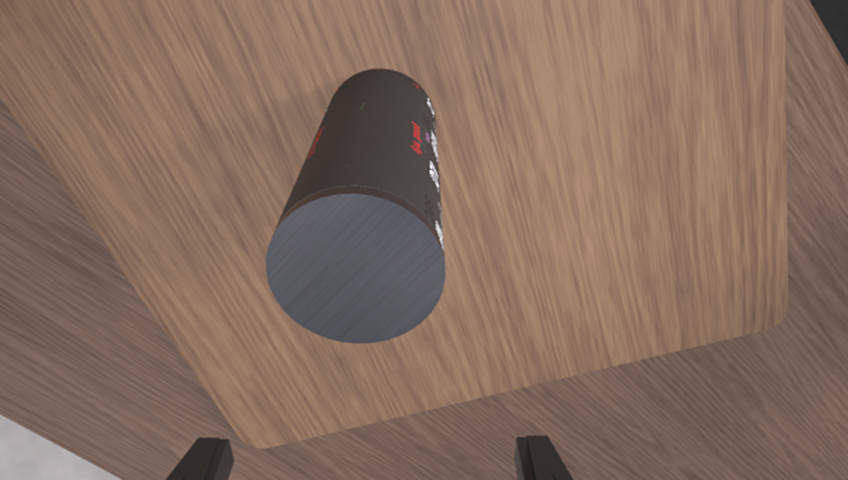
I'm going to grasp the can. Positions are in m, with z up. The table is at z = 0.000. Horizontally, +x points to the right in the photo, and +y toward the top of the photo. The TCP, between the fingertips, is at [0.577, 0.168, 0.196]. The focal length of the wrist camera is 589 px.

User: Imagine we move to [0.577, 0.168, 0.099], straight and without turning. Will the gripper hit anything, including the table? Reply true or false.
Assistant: true

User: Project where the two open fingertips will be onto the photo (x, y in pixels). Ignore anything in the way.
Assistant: [309, 221] and [476, 221]

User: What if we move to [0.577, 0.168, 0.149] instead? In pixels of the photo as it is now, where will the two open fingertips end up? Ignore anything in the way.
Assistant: [279, 308] and [490, 307]

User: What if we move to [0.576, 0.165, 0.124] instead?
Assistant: [293, 268] and [478, 268]

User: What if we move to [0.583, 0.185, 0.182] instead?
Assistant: [262, 339] and [536, 338]
